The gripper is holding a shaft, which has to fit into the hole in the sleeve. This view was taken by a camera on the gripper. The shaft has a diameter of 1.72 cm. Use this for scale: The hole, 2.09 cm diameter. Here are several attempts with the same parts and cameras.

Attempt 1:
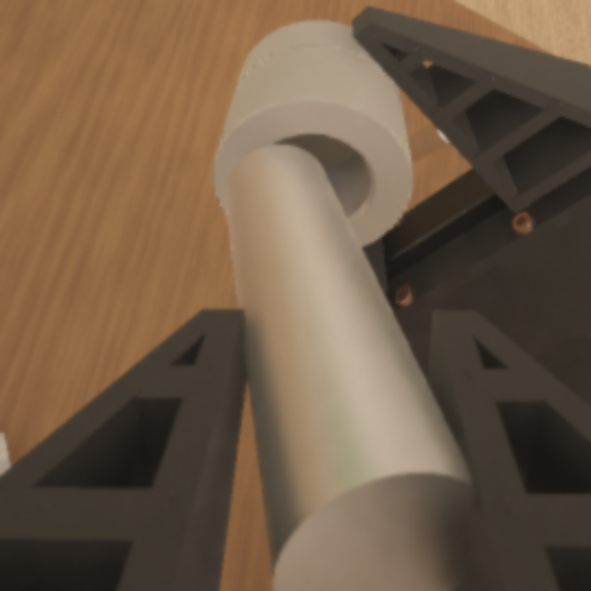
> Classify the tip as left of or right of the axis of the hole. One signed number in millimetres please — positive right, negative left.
-6
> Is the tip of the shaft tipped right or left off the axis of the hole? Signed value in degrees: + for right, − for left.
-13

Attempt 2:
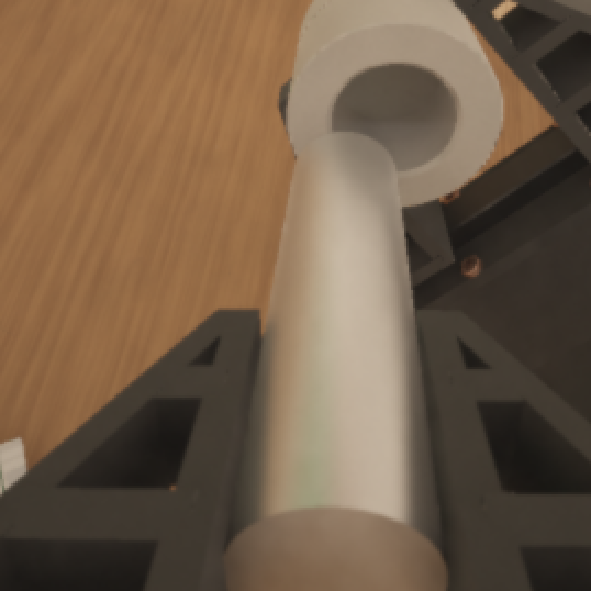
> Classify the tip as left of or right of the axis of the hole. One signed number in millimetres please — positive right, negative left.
-9
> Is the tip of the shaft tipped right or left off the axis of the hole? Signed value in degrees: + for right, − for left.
0

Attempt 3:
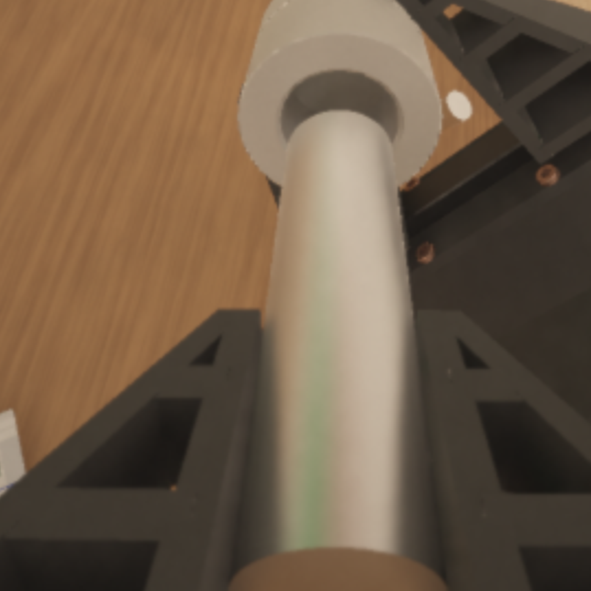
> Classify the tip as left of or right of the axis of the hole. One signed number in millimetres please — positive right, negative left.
0
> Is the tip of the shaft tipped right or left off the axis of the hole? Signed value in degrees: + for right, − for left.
0

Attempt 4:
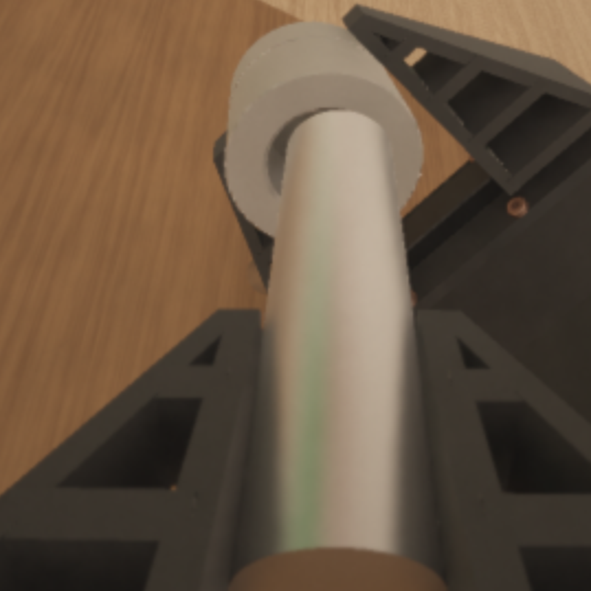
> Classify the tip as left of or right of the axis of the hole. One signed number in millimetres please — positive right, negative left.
+3
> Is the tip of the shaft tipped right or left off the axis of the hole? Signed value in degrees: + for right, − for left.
+10

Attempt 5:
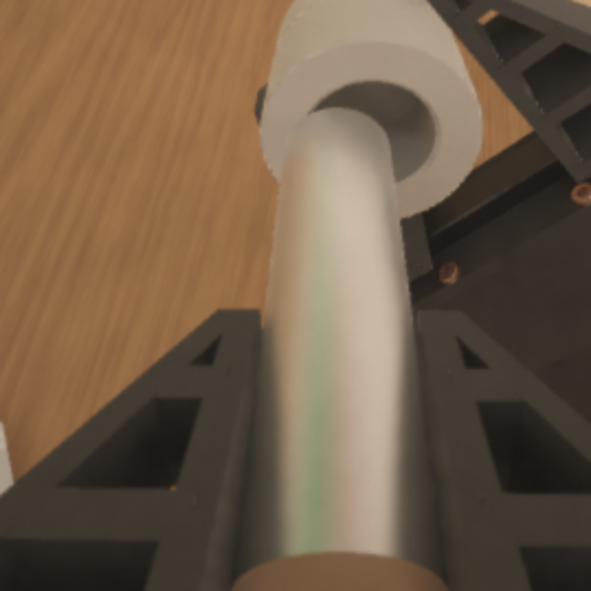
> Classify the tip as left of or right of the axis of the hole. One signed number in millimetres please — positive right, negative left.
-6
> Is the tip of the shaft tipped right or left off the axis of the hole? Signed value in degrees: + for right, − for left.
0
